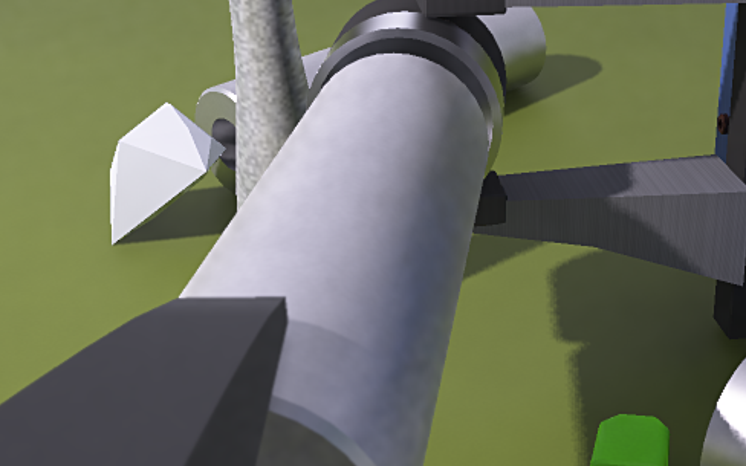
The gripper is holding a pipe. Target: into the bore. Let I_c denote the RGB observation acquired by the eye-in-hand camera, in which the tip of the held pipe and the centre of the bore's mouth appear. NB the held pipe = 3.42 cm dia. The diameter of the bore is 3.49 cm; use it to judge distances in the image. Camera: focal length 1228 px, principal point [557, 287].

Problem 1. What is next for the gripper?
It's lined up and straight, so guide it straight in.
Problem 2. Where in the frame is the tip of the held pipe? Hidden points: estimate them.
[398, 142]
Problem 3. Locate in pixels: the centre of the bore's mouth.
[403, 124]
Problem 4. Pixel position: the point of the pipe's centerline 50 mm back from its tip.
[354, 246]
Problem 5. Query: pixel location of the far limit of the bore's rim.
[379, 202]
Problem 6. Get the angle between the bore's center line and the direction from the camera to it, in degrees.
20.3°
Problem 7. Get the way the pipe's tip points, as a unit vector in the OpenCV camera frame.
[0.02, -0.42, 0.91]
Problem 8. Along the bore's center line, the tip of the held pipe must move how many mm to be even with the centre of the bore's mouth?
9.9 mm
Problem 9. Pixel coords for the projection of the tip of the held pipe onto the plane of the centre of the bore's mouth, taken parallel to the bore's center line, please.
[403, 124]
